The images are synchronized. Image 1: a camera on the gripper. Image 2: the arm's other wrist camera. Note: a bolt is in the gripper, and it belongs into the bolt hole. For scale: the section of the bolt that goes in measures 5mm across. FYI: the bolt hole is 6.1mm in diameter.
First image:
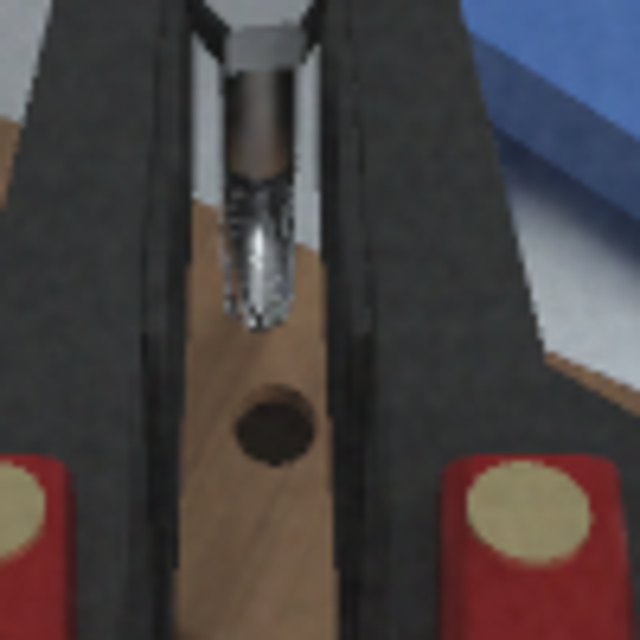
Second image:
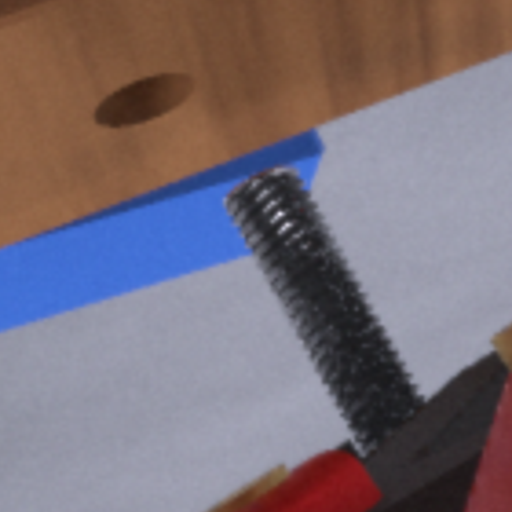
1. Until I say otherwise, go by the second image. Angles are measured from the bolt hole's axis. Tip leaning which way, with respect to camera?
Toward the camera.
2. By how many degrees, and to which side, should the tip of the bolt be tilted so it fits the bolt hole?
3.3° to the right
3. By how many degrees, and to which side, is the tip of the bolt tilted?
3.3° to the left
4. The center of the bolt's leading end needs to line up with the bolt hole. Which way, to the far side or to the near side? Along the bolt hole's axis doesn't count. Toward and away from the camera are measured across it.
near side
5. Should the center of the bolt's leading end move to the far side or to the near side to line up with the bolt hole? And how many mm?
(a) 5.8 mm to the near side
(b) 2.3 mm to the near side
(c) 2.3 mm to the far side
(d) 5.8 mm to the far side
a
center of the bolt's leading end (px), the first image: [258, 302]
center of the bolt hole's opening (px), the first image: [274, 424]
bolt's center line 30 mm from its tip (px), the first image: [258, 40]
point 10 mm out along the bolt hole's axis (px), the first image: [280, 364]
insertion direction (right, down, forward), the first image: [-0.03, 0.63, 0.78]
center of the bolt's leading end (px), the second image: [259, 185]
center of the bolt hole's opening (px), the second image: [145, 100]
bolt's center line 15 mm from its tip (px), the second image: [378, 398]
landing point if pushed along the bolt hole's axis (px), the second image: [223, 110]
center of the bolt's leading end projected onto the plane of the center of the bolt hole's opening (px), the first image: [255, 335]
